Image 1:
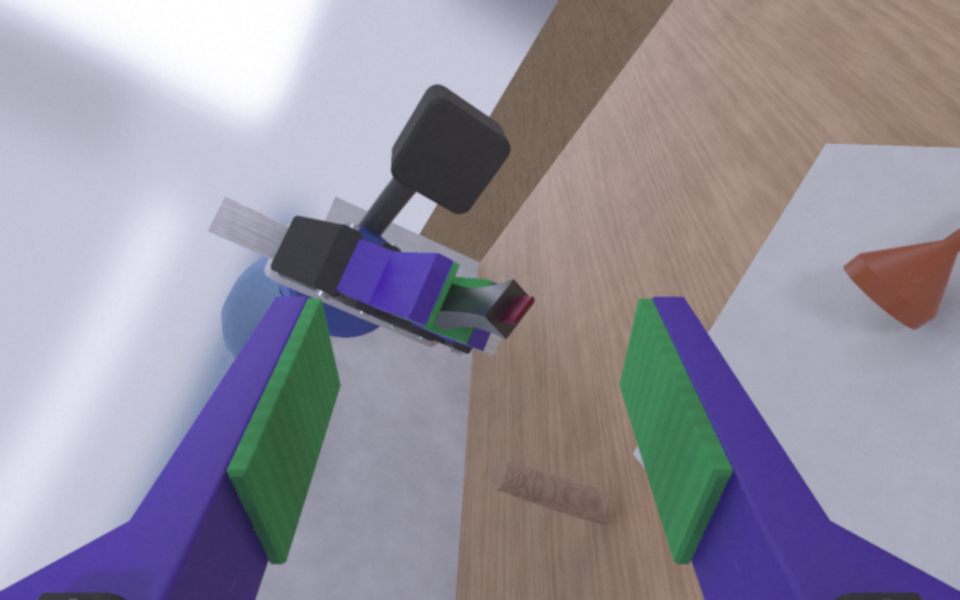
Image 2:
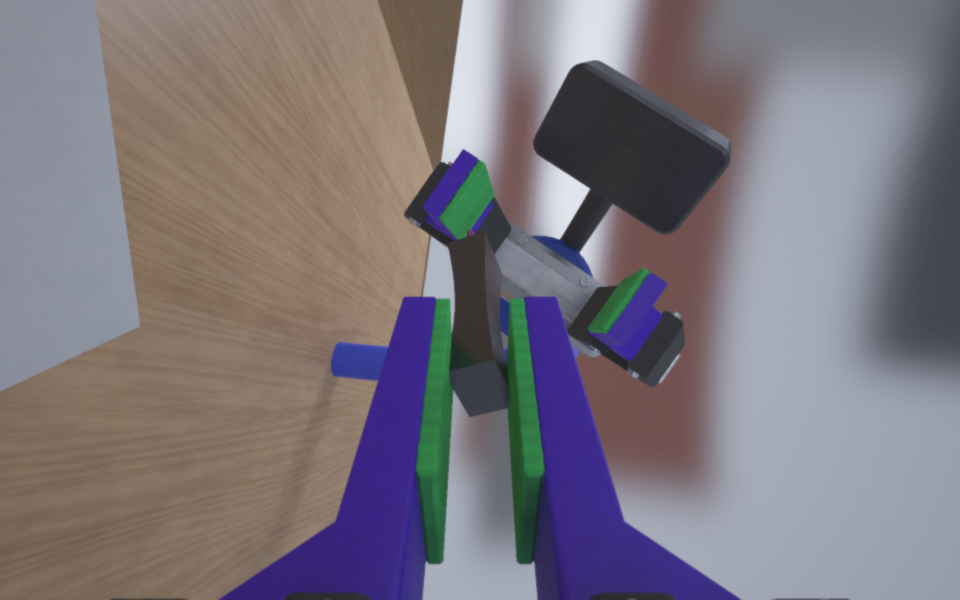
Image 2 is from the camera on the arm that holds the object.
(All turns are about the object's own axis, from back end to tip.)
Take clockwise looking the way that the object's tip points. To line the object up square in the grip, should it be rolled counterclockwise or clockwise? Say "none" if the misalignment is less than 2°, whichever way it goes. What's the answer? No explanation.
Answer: Clockwise
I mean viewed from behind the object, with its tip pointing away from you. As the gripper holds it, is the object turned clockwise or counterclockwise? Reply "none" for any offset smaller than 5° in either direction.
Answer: Counterclockwise
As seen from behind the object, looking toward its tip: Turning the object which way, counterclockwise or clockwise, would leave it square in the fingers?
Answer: Clockwise
